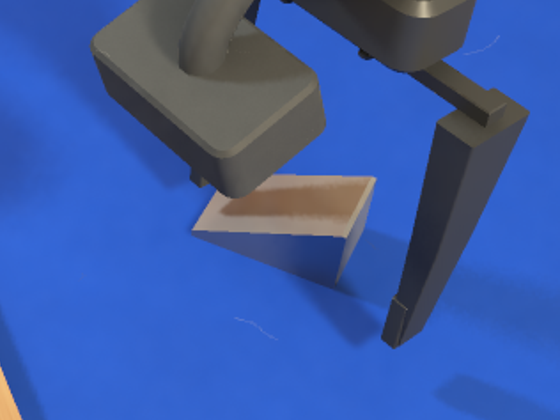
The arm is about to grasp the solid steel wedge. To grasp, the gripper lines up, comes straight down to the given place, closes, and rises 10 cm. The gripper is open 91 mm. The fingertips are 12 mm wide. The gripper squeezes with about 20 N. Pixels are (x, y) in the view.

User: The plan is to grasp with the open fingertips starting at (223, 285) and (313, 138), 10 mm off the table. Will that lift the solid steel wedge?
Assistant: Yes.
